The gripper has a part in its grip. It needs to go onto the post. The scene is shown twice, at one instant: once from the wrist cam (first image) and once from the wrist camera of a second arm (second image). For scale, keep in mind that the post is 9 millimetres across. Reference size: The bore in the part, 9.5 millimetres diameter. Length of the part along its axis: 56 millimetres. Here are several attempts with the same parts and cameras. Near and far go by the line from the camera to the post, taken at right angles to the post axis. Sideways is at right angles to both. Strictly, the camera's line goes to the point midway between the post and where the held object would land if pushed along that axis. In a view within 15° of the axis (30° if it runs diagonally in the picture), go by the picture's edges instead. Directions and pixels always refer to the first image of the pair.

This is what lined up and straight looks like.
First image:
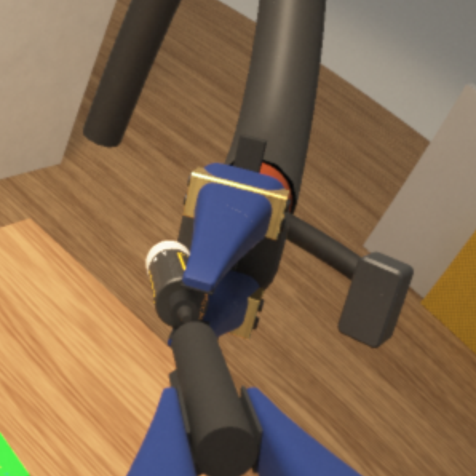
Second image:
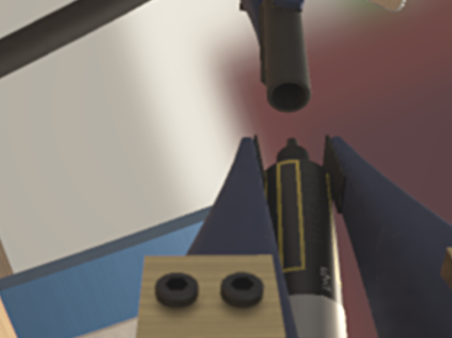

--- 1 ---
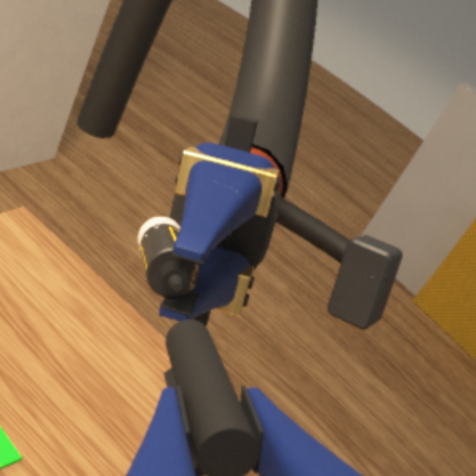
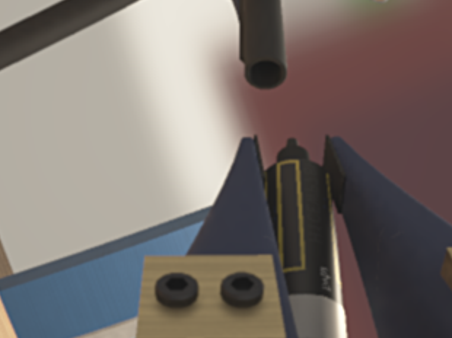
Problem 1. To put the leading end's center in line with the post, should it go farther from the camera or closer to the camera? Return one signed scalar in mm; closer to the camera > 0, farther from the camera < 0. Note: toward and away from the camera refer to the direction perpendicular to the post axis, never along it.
6
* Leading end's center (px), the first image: [187, 340]
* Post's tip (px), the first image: [177, 287]
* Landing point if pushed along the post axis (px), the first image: [178, 308]

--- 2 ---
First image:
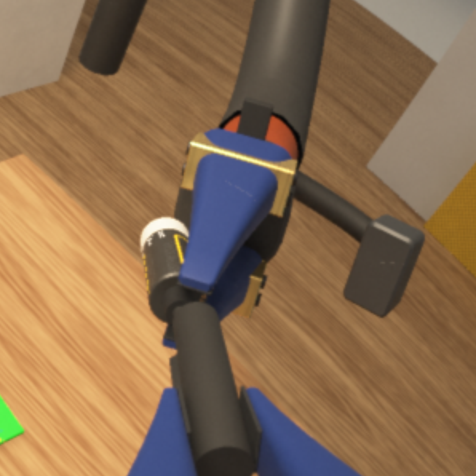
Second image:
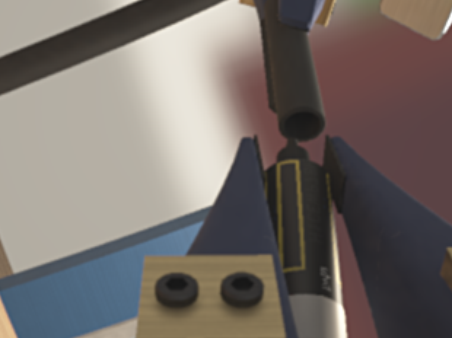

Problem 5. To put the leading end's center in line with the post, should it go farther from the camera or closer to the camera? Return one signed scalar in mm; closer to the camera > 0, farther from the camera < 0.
-1
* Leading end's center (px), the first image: [195, 321]
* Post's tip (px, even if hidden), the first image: [182, 323]
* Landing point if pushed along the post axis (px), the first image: [194, 316]

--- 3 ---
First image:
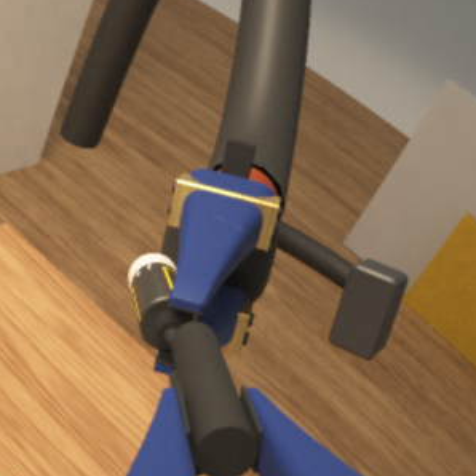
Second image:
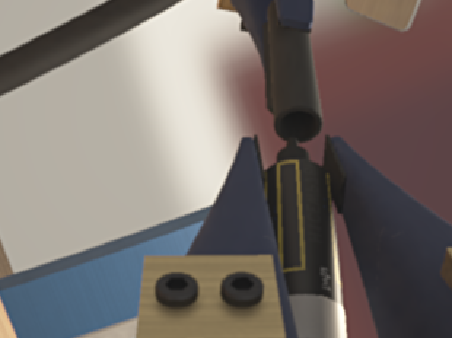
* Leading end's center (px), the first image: [193, 342]
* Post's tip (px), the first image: [174, 343]
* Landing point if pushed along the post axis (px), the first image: [193, 342]

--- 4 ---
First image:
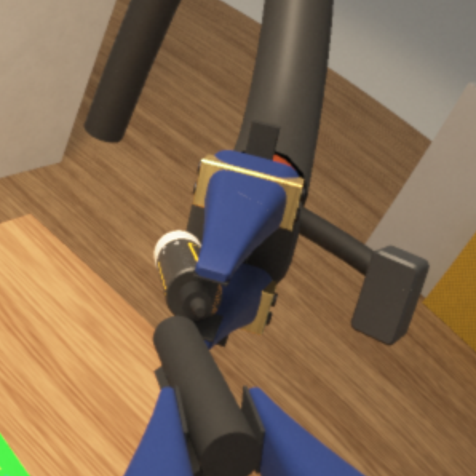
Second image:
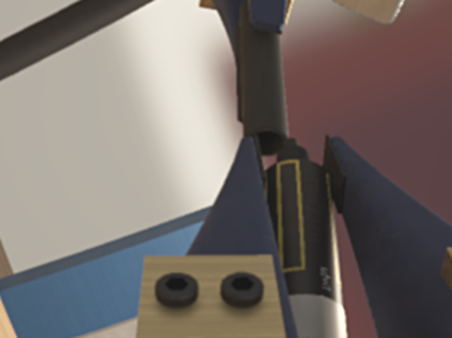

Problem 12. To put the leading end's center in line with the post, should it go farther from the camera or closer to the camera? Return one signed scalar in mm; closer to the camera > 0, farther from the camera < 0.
2
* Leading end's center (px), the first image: [175, 336]
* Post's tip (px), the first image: [200, 312]
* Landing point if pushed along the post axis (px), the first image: [173, 329]

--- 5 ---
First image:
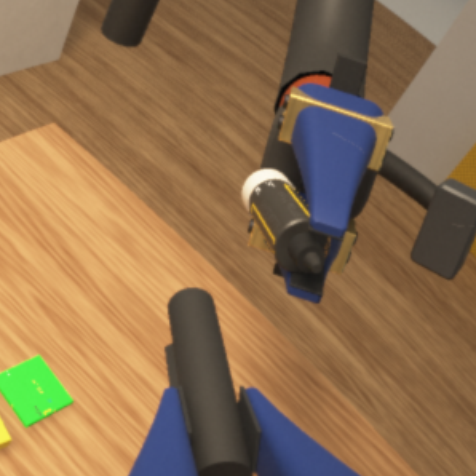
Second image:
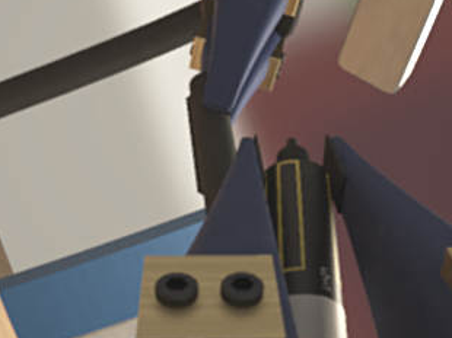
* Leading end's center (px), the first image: [190, 305]
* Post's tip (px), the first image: [317, 268]
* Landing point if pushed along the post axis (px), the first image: [189, 301]
